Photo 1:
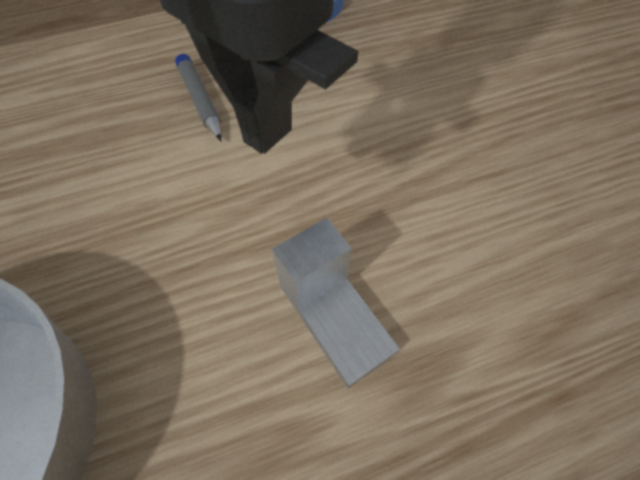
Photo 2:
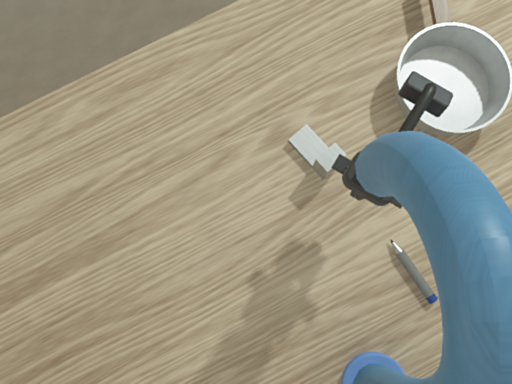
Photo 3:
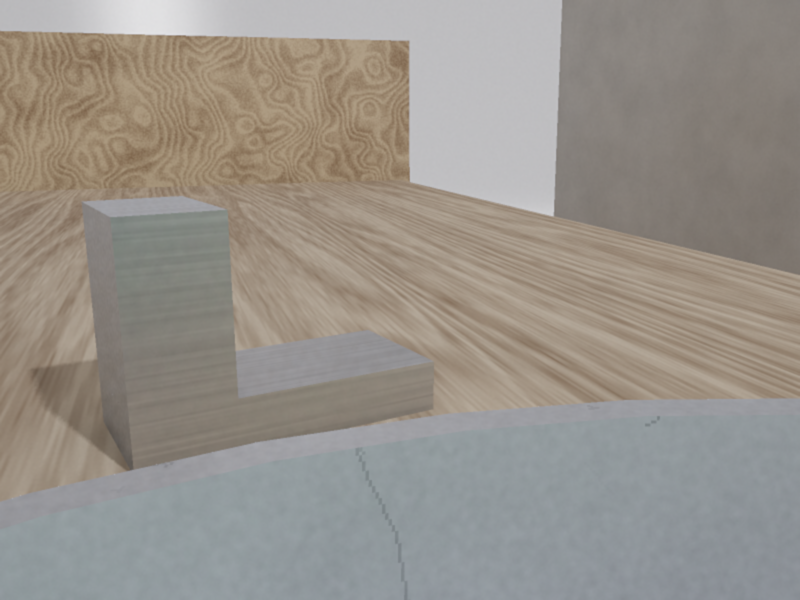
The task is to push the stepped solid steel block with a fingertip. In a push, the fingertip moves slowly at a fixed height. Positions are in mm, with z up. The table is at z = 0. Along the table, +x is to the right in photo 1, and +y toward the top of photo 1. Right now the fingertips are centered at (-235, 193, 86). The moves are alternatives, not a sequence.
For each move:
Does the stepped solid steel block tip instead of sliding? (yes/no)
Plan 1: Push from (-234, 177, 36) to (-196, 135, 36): no
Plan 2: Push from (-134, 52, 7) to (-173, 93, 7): no
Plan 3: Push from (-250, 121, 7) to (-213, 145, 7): no
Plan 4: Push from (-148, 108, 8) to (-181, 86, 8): no
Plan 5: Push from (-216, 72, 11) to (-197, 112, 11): no
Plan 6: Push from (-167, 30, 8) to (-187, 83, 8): no
